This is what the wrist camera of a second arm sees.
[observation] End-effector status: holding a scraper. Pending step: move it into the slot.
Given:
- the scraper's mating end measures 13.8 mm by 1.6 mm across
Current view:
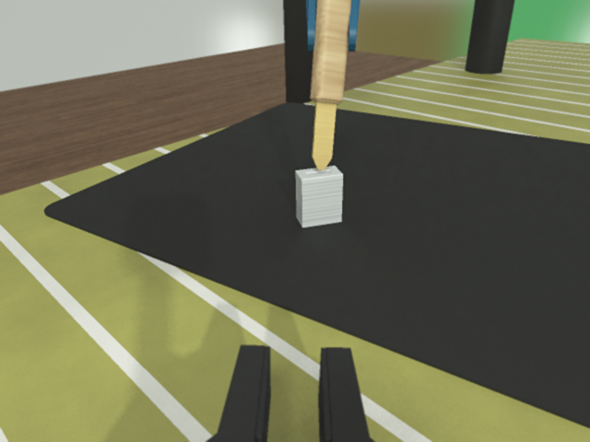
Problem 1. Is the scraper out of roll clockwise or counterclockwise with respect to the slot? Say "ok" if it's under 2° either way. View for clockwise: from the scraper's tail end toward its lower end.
counterclockwise

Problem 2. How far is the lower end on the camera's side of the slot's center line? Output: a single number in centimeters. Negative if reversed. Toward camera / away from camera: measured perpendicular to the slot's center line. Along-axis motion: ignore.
0.40

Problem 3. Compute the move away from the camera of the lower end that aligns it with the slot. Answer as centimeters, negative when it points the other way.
0.40

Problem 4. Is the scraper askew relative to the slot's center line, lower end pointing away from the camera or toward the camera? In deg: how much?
toward, 20°

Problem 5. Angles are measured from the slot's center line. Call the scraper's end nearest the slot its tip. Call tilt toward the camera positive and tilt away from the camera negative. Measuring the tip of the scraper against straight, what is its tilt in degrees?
+20°

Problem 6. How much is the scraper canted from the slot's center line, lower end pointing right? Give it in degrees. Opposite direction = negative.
-4

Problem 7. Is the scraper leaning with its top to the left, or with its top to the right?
Top to the right

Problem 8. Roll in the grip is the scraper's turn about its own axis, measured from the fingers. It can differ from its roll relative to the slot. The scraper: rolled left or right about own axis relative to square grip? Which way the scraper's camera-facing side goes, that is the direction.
right
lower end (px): (320, 169)
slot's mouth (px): (319, 172)
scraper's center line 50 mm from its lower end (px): (327, 89)
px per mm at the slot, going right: 1.5
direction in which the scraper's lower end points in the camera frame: [-0.07, 0.98, 0.17]
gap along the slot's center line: 0.33 cm
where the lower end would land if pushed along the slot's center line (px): (320, 174)
